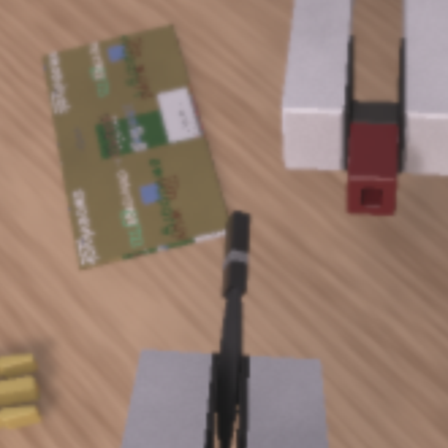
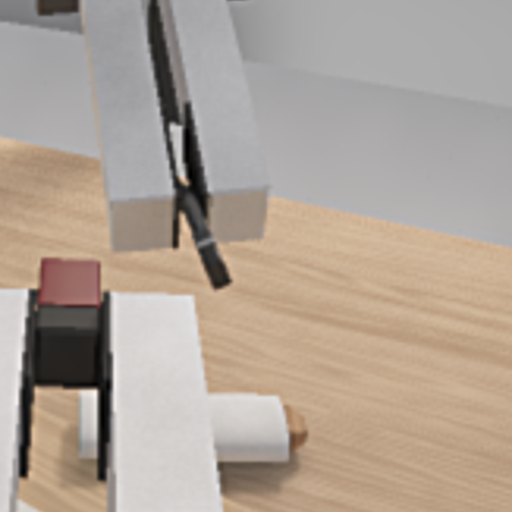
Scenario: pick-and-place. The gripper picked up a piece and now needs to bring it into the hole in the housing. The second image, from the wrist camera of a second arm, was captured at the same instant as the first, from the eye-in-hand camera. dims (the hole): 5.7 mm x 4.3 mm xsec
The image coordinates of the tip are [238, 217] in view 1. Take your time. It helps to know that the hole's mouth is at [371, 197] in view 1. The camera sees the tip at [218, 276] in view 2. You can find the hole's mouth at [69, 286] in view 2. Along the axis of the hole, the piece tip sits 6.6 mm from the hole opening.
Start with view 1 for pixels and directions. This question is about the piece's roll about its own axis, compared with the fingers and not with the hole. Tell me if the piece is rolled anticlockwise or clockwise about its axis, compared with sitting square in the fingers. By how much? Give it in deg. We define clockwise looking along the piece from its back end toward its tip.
Hard to tell from this view: somewhere between 27° clockwise and 2° anticlockwise. I'd look again from closer, or from another side.
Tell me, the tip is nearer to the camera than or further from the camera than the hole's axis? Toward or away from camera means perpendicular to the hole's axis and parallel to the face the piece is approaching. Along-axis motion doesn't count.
Further
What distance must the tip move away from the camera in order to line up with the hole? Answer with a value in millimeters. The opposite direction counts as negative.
-2.8
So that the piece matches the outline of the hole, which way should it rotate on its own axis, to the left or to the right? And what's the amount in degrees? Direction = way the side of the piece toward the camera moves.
Can't tell exactly from this view: somewhere between 50° left and 21° left. I'd look again from closer, or from another side.
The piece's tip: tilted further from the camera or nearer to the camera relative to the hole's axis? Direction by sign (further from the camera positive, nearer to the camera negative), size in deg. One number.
-7
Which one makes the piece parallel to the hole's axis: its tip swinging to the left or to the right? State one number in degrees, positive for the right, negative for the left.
4
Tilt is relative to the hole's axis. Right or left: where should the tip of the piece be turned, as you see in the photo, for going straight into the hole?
right
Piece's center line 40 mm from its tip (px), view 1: [228, 395]
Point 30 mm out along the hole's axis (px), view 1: [365, 315]
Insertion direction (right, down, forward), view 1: [0.13, -0.77, 0.62]
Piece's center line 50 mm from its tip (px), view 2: [182, 189]
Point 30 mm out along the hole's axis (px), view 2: [71, 211]
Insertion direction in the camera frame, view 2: [-0.02, 0.39, -0.92]
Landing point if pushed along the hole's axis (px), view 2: [222, 294]
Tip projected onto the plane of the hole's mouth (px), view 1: [242, 194]
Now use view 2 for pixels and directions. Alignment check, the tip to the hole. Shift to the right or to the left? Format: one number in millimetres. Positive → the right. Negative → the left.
-26.6
